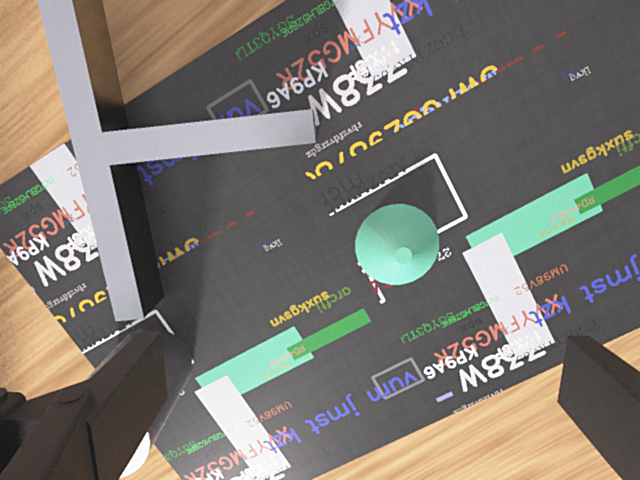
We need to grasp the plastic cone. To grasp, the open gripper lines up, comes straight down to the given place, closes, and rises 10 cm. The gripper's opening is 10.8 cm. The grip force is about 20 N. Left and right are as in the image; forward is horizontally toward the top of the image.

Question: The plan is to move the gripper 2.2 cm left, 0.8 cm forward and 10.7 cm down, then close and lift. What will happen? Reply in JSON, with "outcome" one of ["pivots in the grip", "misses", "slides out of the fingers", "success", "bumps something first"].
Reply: {"outcome": "bumps something first"}

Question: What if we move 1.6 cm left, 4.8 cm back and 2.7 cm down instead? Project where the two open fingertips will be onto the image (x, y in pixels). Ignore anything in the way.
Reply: [158, 443] and [459, 447]
